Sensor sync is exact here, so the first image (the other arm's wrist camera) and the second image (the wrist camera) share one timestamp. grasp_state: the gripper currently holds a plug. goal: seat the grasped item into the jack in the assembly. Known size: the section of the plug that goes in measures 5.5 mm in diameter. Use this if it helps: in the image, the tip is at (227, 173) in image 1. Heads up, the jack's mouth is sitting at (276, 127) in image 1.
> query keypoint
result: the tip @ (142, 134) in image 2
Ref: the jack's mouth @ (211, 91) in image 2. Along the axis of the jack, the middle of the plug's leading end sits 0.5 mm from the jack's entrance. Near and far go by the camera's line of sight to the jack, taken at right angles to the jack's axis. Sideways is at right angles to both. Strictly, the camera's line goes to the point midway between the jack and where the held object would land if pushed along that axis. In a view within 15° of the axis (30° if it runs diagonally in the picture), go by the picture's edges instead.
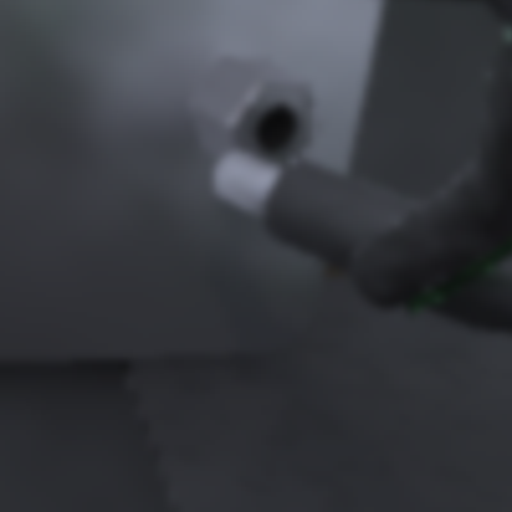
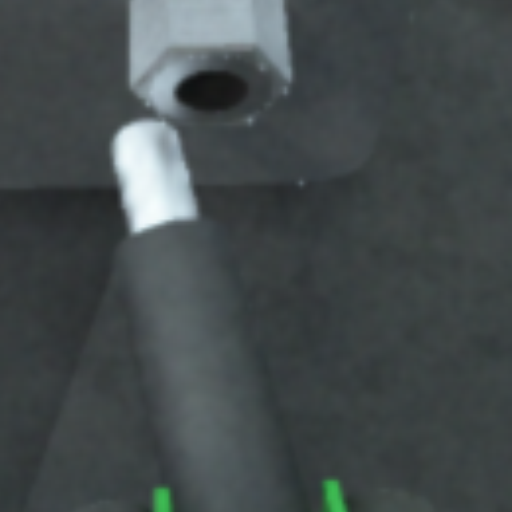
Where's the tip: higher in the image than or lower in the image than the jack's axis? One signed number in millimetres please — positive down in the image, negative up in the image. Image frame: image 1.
7
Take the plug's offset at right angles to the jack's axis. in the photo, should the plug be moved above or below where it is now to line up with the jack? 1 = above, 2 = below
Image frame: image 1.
1
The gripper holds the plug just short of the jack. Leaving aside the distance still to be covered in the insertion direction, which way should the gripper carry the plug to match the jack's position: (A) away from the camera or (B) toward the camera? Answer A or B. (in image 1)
A
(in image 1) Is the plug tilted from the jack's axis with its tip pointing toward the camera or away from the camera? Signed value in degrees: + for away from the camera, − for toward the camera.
-10
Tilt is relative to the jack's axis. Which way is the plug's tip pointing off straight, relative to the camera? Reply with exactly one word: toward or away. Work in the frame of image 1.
toward
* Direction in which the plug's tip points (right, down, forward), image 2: [-0.23, -0.75, 0.62]
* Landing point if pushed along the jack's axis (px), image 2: (142, 128)
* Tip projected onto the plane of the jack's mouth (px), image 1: (225, 171)
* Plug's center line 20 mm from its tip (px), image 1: (355, 227)
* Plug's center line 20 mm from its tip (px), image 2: (198, 355)
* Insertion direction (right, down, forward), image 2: [-0.03, -0.79, 0.61]
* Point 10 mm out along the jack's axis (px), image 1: (324, 155)
